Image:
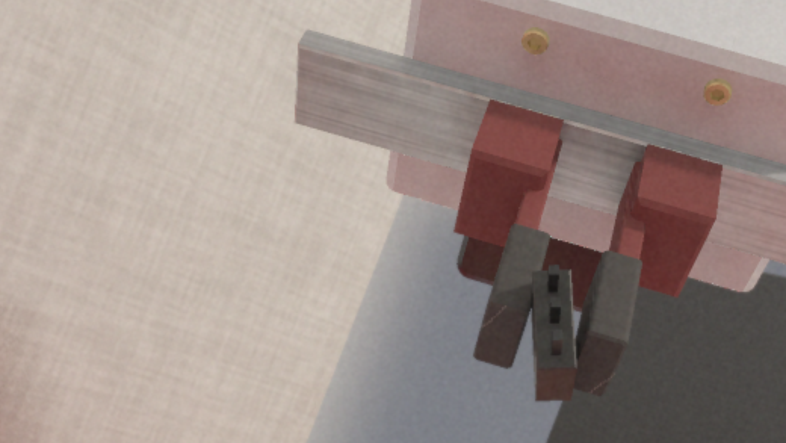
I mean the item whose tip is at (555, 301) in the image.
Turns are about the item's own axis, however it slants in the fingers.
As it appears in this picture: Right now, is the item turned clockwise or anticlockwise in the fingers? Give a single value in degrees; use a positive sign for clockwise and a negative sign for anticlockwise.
-18
